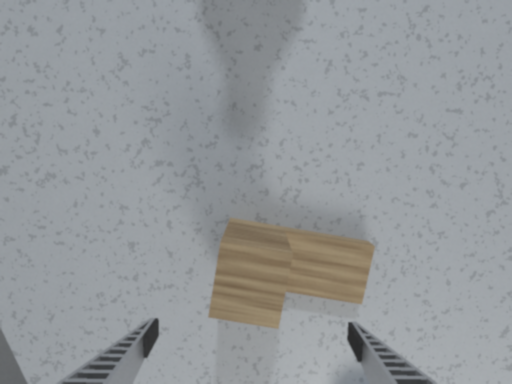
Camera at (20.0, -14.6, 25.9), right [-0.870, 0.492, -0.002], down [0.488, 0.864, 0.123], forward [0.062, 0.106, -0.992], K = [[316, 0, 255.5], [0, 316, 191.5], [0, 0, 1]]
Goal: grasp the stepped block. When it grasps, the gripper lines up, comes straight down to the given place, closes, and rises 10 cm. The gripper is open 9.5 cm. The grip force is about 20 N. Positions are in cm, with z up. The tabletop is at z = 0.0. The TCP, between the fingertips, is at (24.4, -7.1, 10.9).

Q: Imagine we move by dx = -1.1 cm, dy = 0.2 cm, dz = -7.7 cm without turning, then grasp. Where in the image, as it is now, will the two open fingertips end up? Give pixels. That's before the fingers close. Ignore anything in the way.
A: (204, 266) and (331, 268)

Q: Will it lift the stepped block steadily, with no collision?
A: Yes

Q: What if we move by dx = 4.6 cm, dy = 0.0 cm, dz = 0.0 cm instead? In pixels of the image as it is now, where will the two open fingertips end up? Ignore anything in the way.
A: (82, 368) and (267, 372)

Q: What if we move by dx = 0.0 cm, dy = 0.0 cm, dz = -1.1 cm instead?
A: (165, 316) and (341, 319)

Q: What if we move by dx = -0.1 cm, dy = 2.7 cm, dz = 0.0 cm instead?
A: (189, 369) and (374, 373)

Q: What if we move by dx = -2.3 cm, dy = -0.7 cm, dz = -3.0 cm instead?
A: (201, 272) and (361, 275)

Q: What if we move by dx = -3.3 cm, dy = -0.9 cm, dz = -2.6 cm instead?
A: (212, 263) and (377, 266)

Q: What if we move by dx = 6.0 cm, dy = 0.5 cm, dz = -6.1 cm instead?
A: (116, 324) and (250, 327)
